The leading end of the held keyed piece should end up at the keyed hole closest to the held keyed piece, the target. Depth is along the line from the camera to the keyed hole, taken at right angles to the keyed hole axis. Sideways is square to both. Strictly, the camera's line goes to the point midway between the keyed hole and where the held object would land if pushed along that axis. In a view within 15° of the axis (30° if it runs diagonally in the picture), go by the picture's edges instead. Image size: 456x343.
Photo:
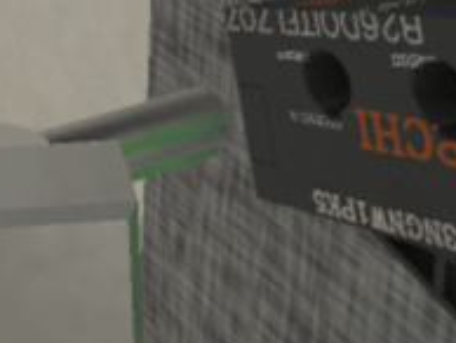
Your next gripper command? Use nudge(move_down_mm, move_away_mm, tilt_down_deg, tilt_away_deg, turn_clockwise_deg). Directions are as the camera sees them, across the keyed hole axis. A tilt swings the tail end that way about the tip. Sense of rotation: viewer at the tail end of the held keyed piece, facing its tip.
nudge(0.0, 0.1, 0, 0, 0)
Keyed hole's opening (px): [325, 81]
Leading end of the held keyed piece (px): [208, 115]
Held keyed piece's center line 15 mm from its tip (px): [127, 138]
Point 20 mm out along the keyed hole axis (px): [229, 109]
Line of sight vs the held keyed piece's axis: 55 degrees
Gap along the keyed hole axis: 24 mm
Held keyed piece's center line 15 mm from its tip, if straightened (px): [128, 138]
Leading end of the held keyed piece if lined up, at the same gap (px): [208, 115]
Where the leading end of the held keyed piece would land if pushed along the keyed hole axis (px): [326, 81]
